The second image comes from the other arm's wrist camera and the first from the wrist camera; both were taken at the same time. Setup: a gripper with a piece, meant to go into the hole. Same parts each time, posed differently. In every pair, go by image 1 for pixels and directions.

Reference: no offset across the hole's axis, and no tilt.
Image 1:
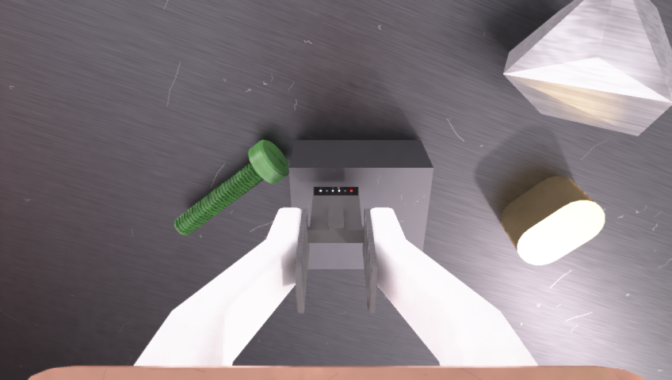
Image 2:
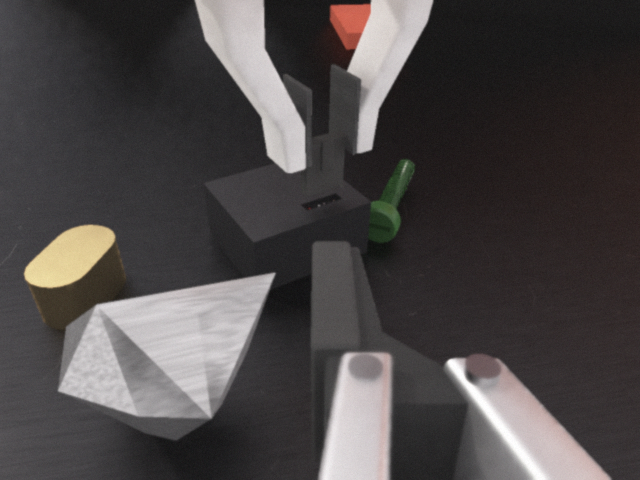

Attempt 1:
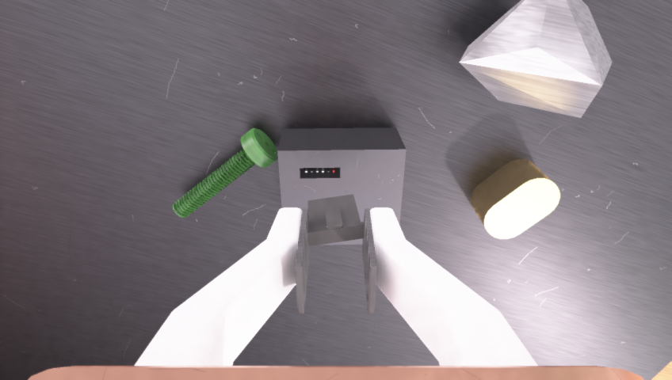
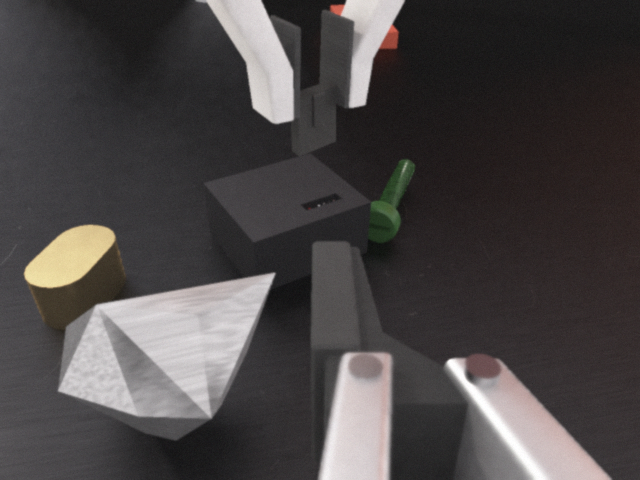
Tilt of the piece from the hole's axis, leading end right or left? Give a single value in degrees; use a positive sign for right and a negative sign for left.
-3.0
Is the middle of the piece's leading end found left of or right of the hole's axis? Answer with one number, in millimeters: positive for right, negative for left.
5
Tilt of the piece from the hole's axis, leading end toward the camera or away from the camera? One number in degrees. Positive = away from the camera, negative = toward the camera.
2.0
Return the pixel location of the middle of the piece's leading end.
(331, 202)

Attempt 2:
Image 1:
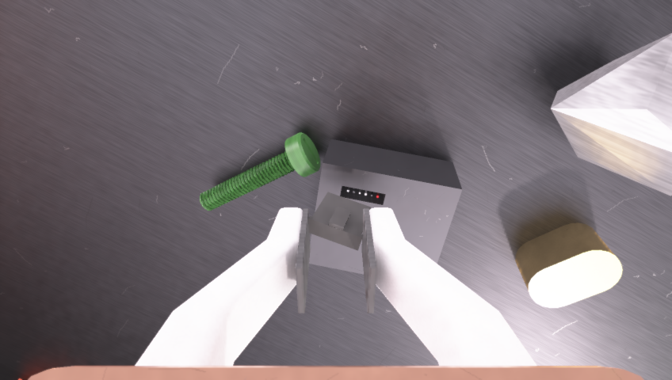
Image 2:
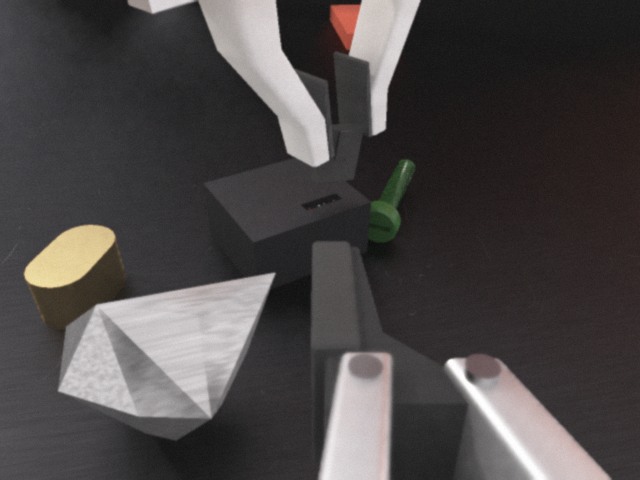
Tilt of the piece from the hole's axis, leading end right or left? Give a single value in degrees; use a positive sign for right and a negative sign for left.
7.3
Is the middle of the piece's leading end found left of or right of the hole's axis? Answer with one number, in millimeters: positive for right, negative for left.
-5
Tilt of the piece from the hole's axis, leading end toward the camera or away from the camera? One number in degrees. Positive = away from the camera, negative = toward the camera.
2.0
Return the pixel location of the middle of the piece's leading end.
(347, 204)

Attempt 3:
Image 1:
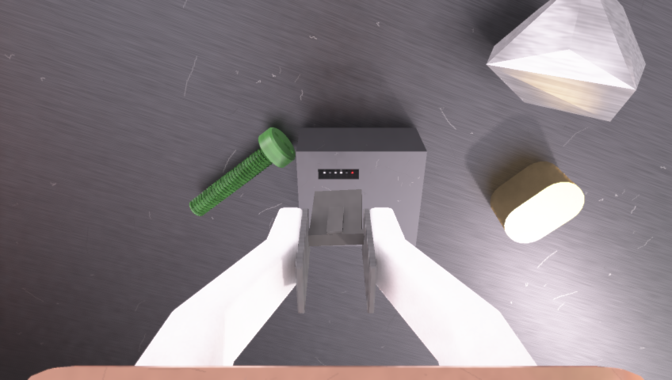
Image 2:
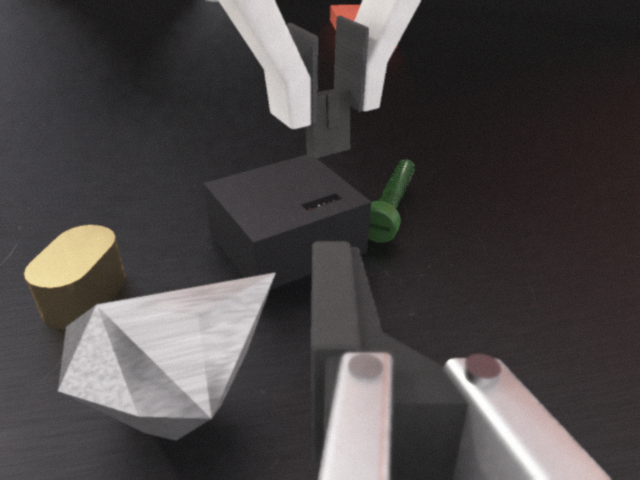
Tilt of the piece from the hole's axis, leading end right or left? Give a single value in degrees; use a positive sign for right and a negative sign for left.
3.0
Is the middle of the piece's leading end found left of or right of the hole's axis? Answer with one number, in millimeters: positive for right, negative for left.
0
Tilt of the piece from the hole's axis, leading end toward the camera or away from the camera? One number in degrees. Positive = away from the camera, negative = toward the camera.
-10.3
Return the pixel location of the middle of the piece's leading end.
(338, 194)
